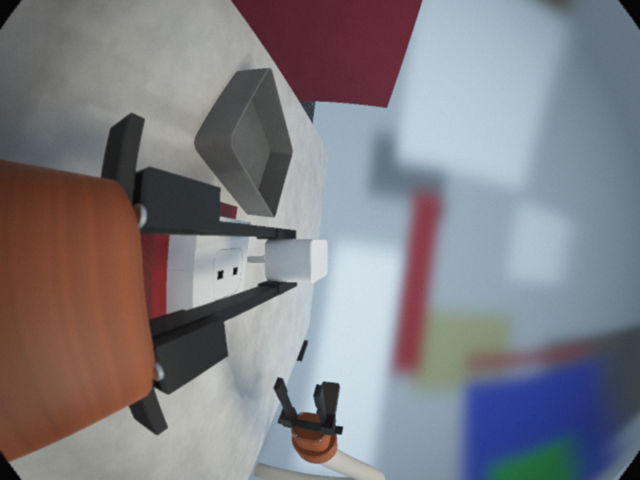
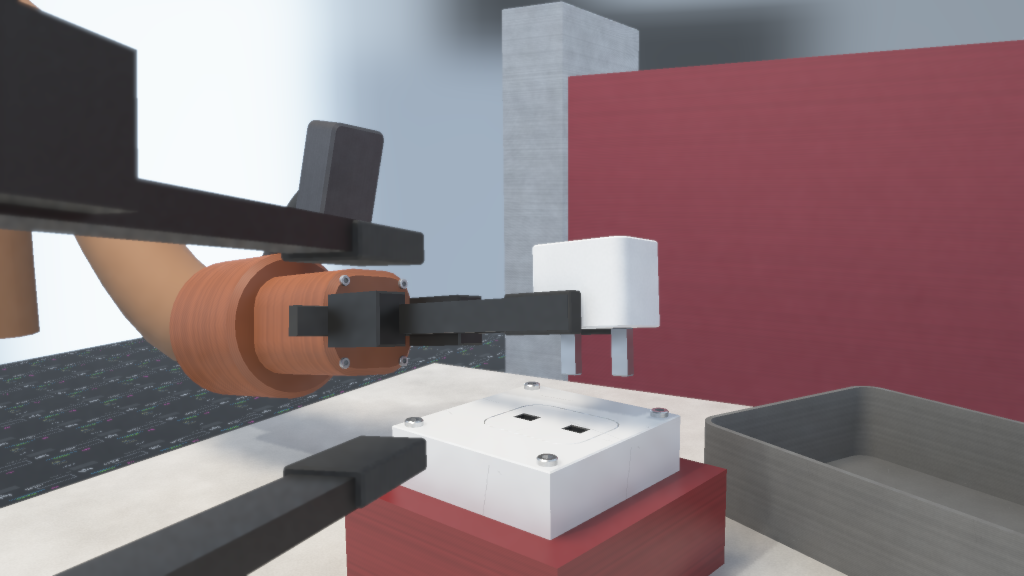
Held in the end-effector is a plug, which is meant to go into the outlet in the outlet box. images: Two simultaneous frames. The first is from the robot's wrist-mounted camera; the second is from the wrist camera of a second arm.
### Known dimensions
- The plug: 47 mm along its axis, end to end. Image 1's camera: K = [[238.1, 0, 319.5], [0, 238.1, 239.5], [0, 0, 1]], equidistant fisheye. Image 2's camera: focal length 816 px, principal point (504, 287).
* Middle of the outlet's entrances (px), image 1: (228, 272)
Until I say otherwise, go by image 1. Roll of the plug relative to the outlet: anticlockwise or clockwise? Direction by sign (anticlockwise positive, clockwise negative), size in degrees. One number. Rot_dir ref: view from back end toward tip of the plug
1
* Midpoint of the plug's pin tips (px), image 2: (596, 375)
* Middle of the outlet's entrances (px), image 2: (550, 422)
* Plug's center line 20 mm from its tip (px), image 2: (595, 319)
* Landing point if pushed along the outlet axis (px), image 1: (236, 254)
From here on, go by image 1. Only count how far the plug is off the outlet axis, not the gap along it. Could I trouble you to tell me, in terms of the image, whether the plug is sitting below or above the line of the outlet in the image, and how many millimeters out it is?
Above, 14 mm
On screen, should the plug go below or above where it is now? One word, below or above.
below
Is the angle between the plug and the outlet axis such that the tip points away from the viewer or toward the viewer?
Away
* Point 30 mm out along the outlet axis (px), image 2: (550, 339)
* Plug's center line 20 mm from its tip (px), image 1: (282, 258)
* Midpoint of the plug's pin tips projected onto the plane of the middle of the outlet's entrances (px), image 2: (596, 420)
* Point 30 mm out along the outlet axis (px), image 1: (267, 280)
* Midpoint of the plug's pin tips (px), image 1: (257, 258)
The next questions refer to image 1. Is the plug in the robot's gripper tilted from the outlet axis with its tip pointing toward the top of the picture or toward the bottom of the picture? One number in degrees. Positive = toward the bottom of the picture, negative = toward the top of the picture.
7
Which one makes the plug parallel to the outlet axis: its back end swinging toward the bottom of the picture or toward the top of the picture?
Down
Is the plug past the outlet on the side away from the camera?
Yes
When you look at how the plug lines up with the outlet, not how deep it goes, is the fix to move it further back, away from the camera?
No
